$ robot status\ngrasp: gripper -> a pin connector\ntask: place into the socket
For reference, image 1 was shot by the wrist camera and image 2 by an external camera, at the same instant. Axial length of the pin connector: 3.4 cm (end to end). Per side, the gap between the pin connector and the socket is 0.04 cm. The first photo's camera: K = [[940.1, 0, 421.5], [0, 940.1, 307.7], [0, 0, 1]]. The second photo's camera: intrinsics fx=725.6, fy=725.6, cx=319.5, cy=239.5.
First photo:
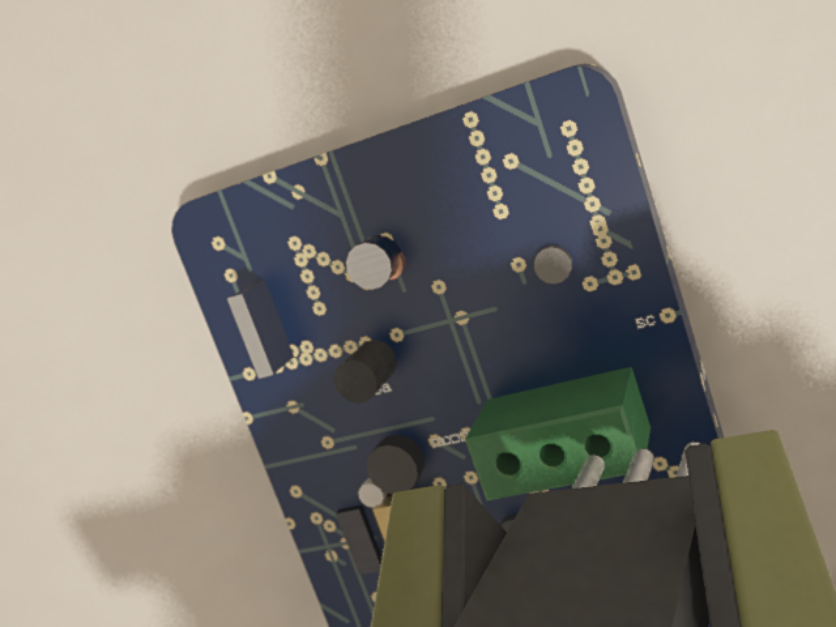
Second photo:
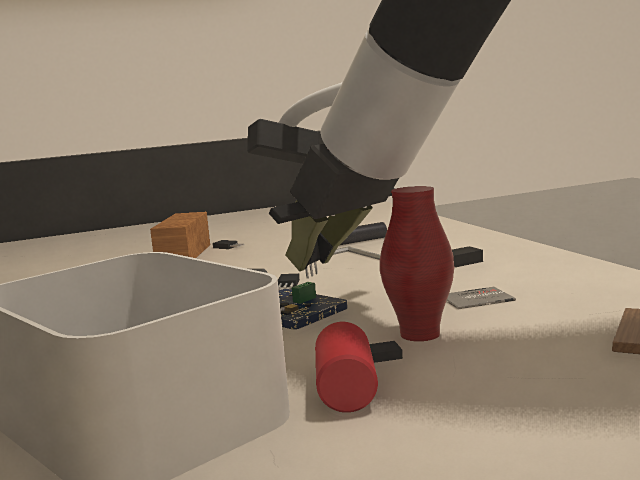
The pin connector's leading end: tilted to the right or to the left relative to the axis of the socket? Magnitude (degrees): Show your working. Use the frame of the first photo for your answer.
Leading end at [643, 458]
20 mm back along its center line: [603, 568]
If it were straight, that would be at [626, 566]
The difference has a component of 21.9 px to the left
At about 12.84 px/mm, that's 21.9 / 12.84 = 1.7 mm
Its back end leans asin(1.7 / 20) = 5° that way, so its leading end points to the right
So: 5° right
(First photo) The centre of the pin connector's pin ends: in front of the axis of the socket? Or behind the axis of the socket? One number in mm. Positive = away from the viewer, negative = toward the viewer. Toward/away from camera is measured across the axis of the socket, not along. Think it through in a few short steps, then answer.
The first photo: leading end at [643, 458], socket at [551, 456]
The second photo: leading end at [312, 276], socket at [303, 284]
Let g be the gap along the axis, d the offset away from the first photo's camera, and s the offset to the right in the first photo
s ≈ 9.1 mm
In the first photo it looks -3.1 mm out along the axis: 0.46 g + 0.88 d - 0.08 s = -3.1
In the second photo it looks 6.2 mm out along the axis: 0.97 g - 0.25 d + 0.07 s = 6.2
Solving: g = 4.4 mm, d = -5.0 mm
So: -5.0
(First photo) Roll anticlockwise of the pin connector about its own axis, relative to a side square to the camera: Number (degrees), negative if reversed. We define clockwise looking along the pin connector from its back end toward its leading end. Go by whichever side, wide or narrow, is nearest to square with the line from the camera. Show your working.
Across its leading end, its midline runs from [586, 465] to [704, 450]
Square to the camera, that would run from [586, 435] to [702, 481]
So it's rolled about 32° anticlockwise
So: +32
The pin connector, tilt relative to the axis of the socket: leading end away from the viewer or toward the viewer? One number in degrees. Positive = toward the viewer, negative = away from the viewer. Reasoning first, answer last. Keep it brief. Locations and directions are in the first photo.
If it were straight, the pin connector would be seen about 26° from end-on
It's seen about 28° from end-on
Its back end leans 28 - 26 = 2° away from the viewer, so its leading end points toward the viewer
So: +2
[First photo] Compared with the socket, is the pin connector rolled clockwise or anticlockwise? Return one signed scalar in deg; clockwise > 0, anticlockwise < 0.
+2
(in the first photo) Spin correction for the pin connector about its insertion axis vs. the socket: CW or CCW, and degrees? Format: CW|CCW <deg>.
CCW 2
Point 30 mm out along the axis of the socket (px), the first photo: [491, 621]
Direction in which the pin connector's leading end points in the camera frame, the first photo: [0.37, -0.31, 0.88]
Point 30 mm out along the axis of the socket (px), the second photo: [300, 246]
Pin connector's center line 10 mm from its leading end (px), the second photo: [310, 263]
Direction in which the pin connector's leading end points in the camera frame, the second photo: [0.15, 0.95, 0.27]
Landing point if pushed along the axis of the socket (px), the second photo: [312, 281]
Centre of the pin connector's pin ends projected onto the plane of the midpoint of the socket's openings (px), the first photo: [646, 439]
